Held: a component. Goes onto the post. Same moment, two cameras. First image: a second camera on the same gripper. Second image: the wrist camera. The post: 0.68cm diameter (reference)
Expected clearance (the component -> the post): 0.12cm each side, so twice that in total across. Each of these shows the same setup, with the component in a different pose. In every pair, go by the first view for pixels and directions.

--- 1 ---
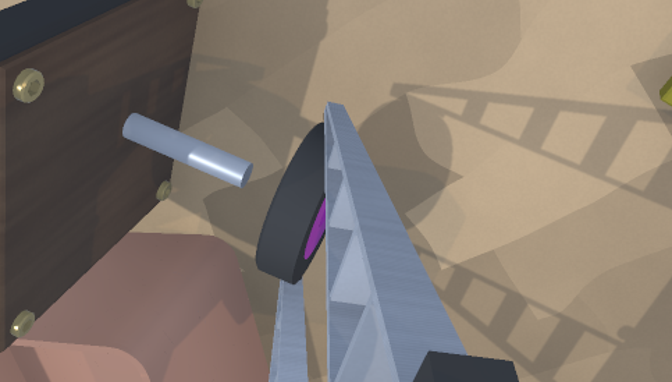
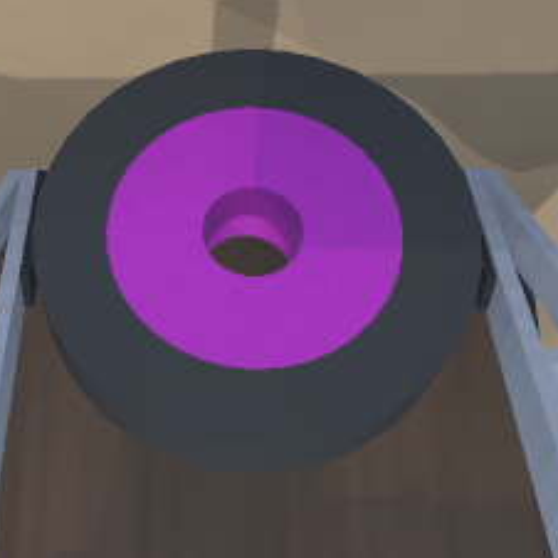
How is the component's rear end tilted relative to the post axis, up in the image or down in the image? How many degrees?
0°
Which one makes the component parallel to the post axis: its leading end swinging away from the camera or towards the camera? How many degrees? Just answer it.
0°
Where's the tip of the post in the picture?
[246, 175]
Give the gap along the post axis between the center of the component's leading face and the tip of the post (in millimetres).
12.2

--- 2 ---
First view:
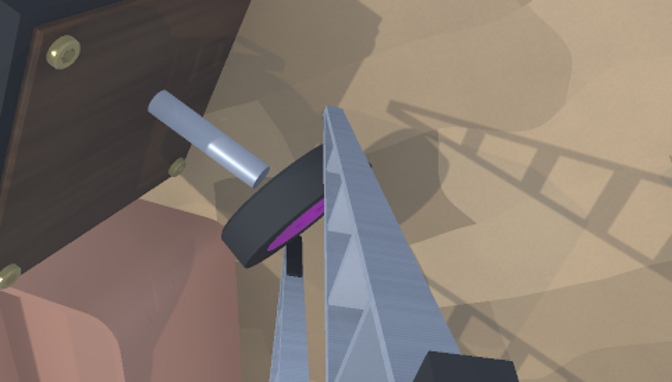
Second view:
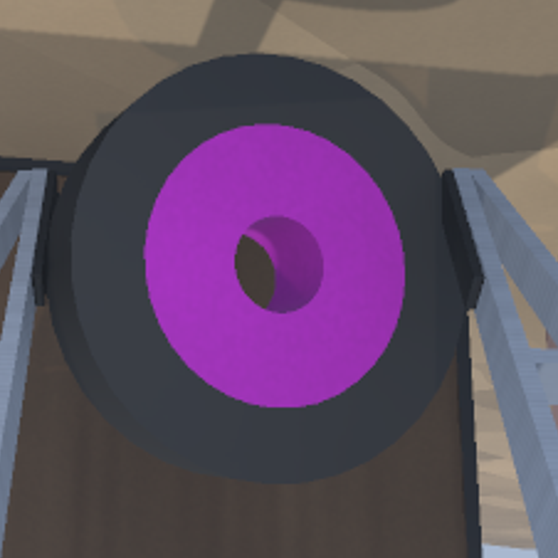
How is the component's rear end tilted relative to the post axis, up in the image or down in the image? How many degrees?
14° down
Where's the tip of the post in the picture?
[261, 177]
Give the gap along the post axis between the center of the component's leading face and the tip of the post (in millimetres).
5.5

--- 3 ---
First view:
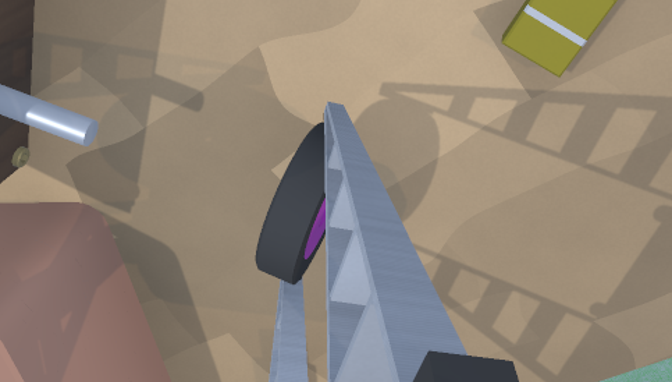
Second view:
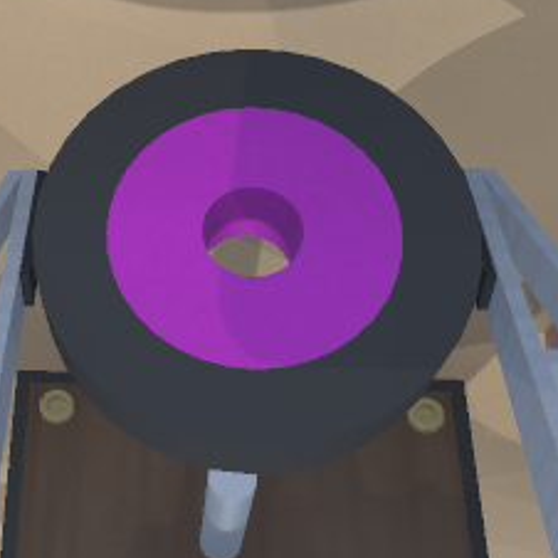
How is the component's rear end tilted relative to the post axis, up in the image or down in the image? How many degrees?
3° down
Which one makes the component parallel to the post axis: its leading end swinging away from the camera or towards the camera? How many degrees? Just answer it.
5° towards
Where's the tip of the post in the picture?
[91, 133]
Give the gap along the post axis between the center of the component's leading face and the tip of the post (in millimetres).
50.9

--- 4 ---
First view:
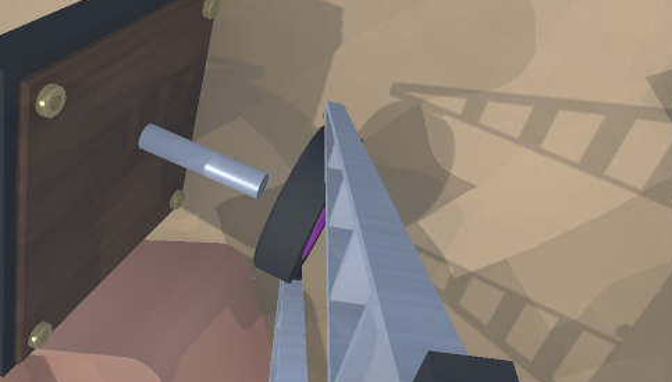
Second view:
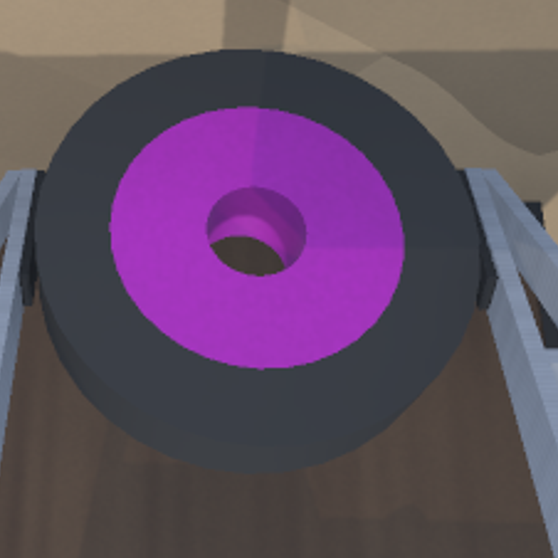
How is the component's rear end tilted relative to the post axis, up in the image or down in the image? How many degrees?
3° down
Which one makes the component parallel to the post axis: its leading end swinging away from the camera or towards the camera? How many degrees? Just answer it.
3° away
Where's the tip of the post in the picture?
[262, 186]
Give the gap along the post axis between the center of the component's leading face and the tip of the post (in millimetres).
7.7

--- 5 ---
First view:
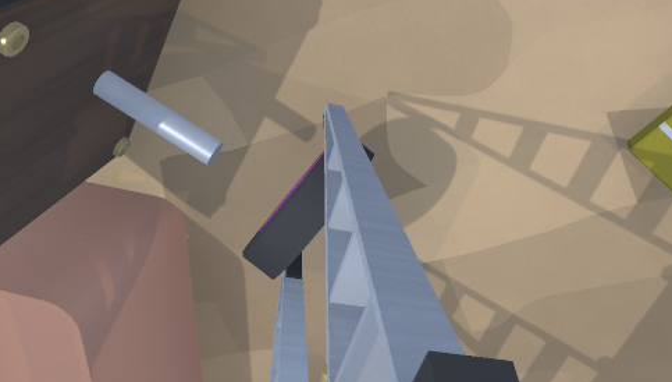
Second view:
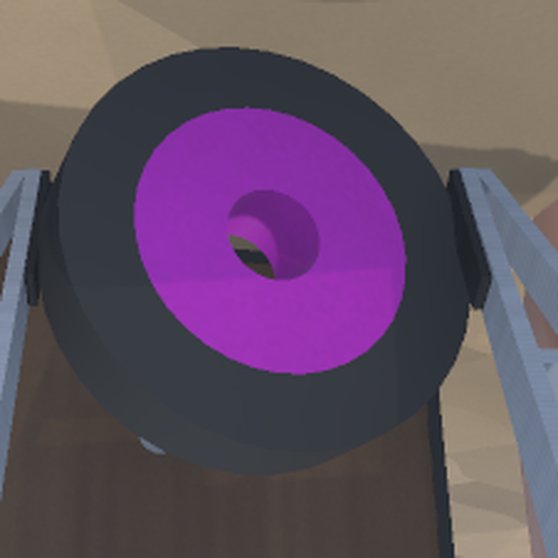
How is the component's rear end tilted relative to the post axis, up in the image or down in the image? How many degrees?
6° down
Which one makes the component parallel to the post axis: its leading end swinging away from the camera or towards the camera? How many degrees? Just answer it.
5° away
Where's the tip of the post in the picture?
[215, 153]
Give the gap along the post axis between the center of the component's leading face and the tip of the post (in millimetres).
21.1

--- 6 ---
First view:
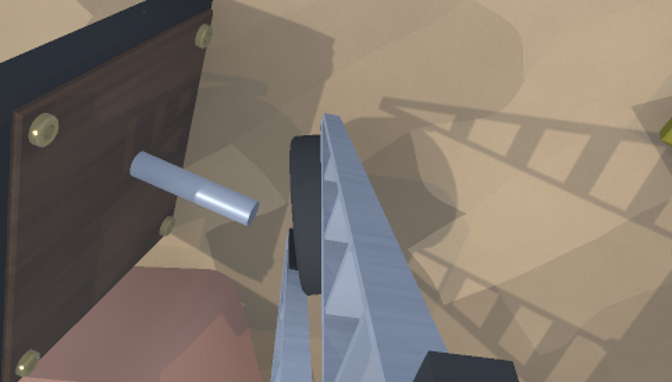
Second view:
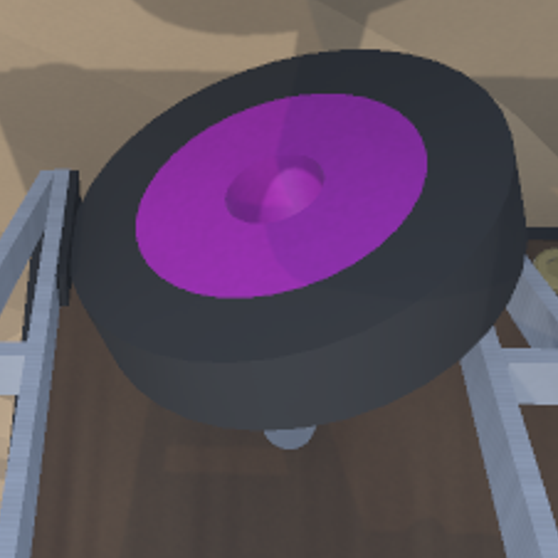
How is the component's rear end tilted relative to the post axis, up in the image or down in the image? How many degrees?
28° up
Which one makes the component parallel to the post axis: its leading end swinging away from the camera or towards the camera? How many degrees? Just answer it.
4° away
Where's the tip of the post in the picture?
[253, 213]
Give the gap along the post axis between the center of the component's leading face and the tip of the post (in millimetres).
10.7
